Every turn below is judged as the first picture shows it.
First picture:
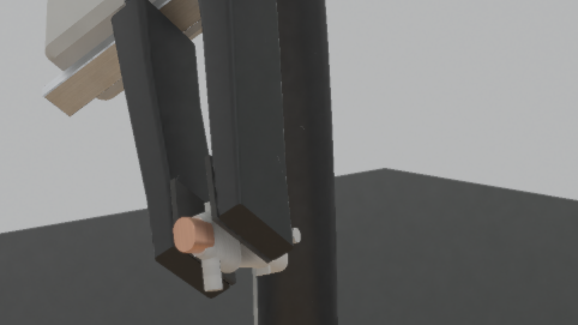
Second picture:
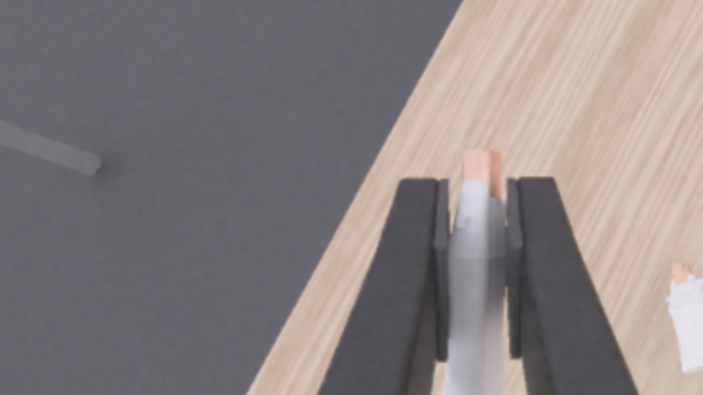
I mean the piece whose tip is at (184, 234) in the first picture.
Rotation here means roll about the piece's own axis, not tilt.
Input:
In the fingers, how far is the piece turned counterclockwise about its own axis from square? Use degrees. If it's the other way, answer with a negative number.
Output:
-20
